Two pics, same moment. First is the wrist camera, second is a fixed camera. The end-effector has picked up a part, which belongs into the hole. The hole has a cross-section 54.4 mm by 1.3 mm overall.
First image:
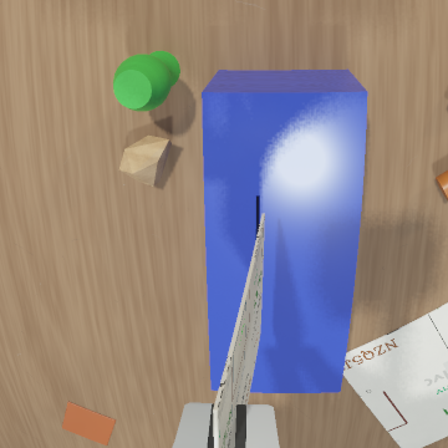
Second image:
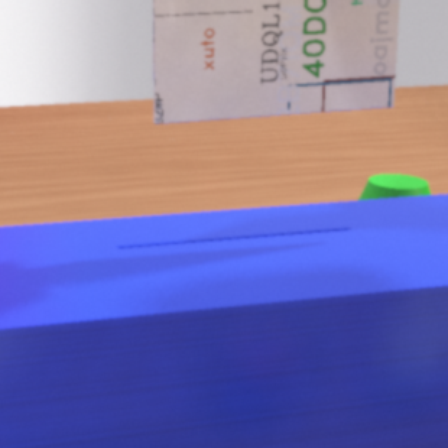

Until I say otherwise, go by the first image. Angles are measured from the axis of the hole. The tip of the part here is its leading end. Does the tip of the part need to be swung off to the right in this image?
No.

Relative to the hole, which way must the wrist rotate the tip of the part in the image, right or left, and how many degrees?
Left, 3 degrees

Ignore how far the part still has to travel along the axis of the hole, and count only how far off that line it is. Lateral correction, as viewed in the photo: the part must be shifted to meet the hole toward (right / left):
Left

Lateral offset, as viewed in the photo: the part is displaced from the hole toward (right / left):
Right

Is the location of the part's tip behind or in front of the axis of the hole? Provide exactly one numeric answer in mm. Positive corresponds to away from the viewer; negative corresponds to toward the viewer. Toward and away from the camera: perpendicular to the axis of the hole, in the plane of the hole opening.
-6.2

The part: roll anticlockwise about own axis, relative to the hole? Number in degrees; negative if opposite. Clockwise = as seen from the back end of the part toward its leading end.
-1

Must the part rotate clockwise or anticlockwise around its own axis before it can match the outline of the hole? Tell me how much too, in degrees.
1 degree anticlockwise

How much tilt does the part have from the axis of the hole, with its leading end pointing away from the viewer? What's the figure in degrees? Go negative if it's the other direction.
-1
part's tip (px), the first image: (261, 278)
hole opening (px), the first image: (257, 255)
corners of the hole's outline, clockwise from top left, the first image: (256, 198), (259, 198), (258, 305), (255, 305)
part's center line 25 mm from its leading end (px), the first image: (253, 321)
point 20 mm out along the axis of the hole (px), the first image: (254, 282)
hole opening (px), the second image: (237, 237)
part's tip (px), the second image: (277, 115)
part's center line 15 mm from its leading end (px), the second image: (278, 40)
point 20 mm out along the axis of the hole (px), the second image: (243, 145)
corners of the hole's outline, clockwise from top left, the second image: (122, 245), (344, 228), (346, 229), (124, 247)
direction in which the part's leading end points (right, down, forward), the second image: [0.02, 0.93, 0.36]
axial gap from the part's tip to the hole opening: 26.7 mm
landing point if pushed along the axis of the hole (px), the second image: (268, 239)
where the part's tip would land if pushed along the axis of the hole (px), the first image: (264, 243)
